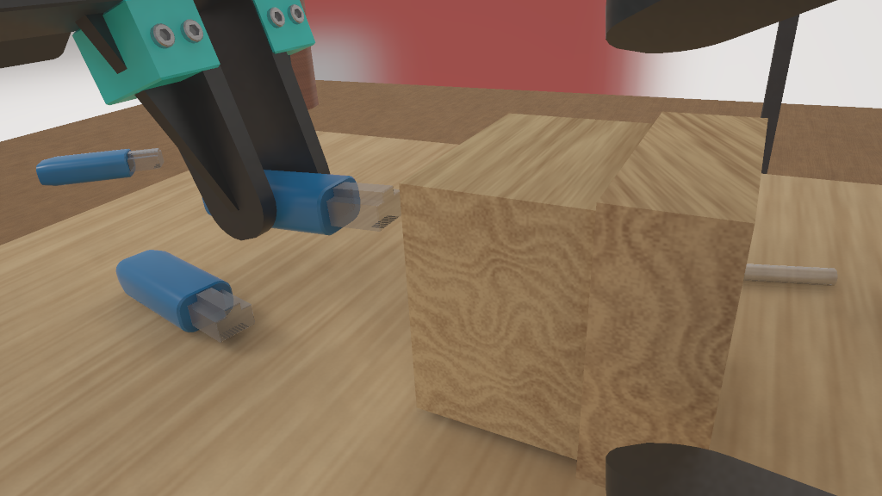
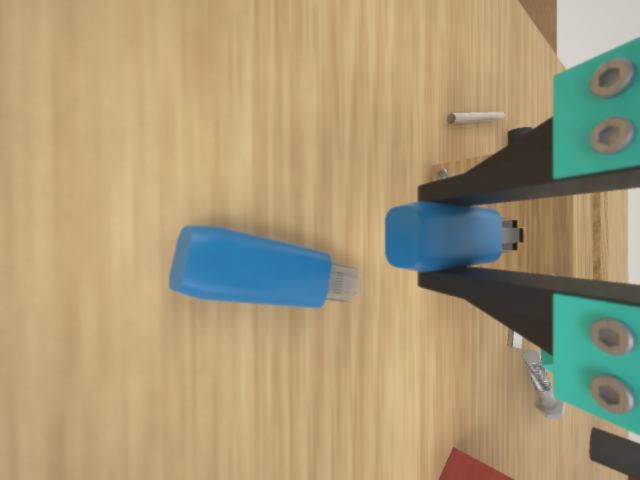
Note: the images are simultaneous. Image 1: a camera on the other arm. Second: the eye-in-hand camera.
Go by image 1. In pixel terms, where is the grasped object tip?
[391, 210]

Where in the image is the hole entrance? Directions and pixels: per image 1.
[454, 237]

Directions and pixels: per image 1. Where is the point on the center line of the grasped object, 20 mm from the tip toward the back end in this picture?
[325, 203]

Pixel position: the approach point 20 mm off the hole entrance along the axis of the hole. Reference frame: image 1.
[383, 224]

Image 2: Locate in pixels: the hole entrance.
[507, 235]

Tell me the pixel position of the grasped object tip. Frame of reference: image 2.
[502, 235]

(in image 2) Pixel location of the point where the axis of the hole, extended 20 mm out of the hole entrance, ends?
[487, 235]

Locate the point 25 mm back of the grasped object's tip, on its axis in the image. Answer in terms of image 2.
[467, 235]

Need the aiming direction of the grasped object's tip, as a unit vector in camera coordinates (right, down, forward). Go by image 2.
[0.79, -0.01, 0.61]

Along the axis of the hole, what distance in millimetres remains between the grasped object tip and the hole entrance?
17.2 mm

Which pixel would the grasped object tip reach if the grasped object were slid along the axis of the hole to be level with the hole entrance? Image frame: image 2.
[519, 235]

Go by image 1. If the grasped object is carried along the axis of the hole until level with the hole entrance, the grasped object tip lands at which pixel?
[454, 220]

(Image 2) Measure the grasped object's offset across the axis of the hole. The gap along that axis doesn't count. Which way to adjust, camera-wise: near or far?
Far.

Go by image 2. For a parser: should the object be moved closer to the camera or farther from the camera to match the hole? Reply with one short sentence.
It should be moved farther from the camera.

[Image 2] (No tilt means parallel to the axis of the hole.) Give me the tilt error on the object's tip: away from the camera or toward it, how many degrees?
Toward the camera, 3°

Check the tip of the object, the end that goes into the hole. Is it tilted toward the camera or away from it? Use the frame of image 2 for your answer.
Toward the camera

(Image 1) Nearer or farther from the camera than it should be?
nearer

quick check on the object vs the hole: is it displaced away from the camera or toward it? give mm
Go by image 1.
toward the camera, 2.0 mm

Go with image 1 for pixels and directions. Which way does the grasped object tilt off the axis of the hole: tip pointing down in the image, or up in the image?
up

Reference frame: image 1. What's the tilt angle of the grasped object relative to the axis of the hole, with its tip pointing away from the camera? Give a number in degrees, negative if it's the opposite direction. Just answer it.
-1

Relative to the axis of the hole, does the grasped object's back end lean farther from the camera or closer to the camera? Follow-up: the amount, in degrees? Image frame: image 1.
1° farther
